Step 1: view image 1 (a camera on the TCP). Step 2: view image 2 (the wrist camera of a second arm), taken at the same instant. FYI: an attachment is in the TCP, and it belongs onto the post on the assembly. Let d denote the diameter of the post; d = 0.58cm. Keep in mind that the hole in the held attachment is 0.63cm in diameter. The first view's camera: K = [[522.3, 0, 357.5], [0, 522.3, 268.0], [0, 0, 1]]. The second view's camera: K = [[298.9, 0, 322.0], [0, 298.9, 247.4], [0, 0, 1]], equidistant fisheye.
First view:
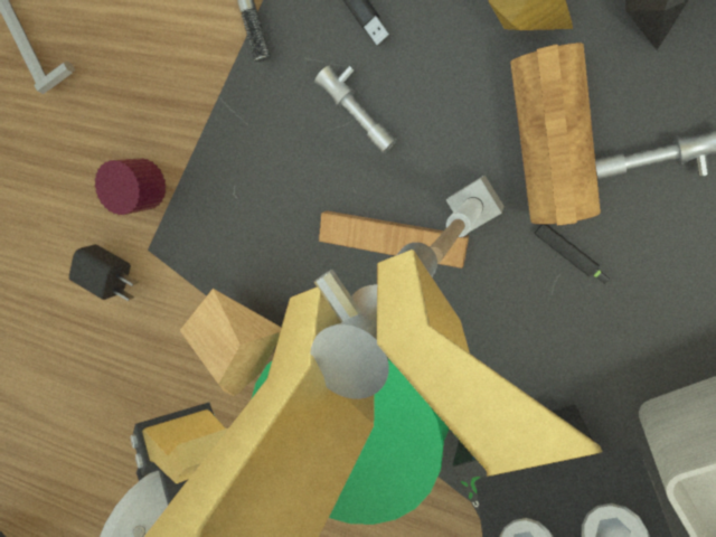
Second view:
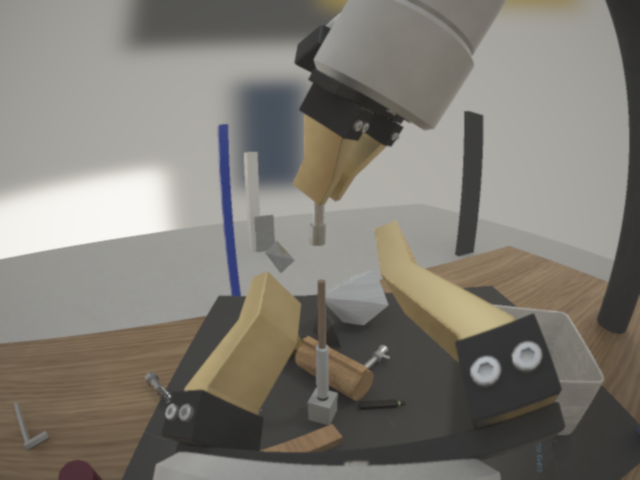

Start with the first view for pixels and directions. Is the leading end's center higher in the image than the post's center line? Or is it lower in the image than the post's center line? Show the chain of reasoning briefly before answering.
Leading end at (417, 261), post at (433, 255)
Gap along the axis ≈ 26.3 mm
Pushed straight on, it lands at (435, 241)
Its miss has a component of 14.3 px toward the top of the picture
Scale that way ≈ 3.11 px/mm
Offset = 14.3 / 3.11 = 4.6 mm
Answer: higher

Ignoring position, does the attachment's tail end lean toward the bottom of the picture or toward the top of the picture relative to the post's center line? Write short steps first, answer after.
Leading end at (417, 261)
50 mm back along its center line: (359, 347)
If it were straight, that would be at (359, 325)
The difference has a component of 22.2 px toward the bottom of the picture
At about 5.18 px/mm, that's 22.2 / 5.18 = 4.3 mm
Its tail end leans asin(4.3 / 50) = 5° that way, so its leading end points toward the top of the picture
Answer: down
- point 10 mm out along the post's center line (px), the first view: (427, 263)
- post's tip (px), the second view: (321, 281)
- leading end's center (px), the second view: (317, 243)
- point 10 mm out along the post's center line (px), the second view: (321, 267)
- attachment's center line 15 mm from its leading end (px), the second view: (318, 222)
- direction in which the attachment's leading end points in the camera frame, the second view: [-0.04, 0.93, 0.37]
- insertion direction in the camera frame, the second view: [0.01, 0.95, 0.31]
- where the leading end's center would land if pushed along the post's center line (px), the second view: (318, 278)

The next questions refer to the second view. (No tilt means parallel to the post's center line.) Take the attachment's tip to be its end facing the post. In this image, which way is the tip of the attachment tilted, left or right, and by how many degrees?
Left, 3 degrees

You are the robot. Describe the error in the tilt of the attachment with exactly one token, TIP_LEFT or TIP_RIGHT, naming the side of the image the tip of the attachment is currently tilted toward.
TIP_LEFT

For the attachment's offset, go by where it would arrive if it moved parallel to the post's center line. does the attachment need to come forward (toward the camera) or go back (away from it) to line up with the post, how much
forward, 4.0 mm

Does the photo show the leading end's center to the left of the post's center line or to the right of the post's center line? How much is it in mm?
2.4 mm left

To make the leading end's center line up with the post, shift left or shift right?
right
